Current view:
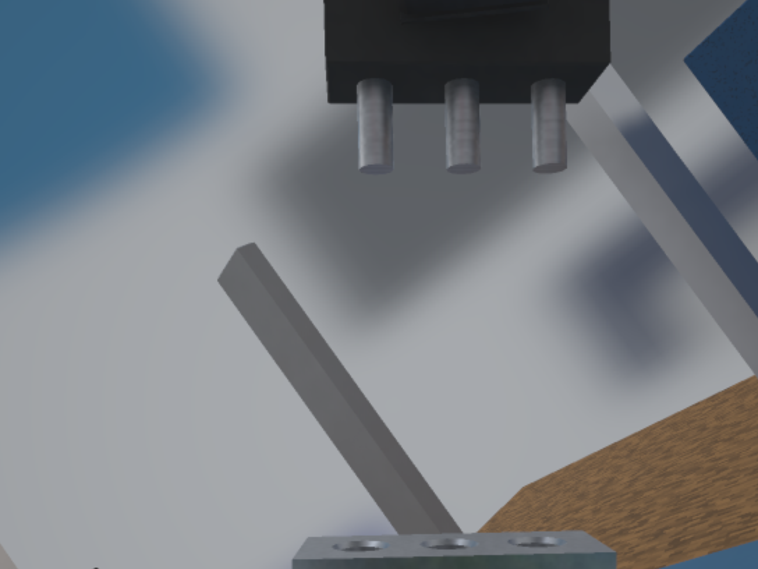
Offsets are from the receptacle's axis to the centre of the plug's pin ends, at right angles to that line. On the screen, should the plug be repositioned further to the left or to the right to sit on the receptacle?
It should be repositioned further to the left.
